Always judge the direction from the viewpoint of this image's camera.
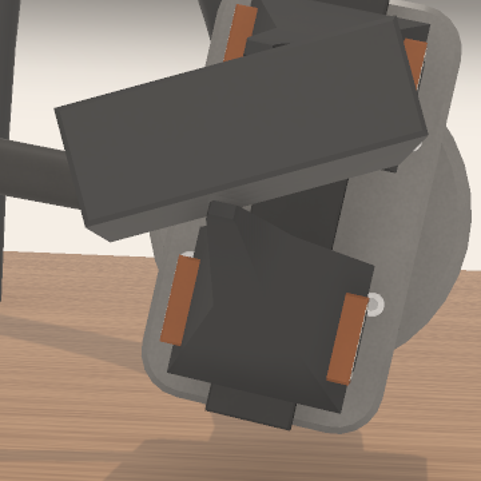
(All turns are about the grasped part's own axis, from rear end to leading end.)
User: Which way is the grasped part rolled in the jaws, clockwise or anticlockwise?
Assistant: Anticlockwise

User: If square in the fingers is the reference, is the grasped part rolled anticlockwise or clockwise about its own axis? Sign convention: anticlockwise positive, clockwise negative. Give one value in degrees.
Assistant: +28
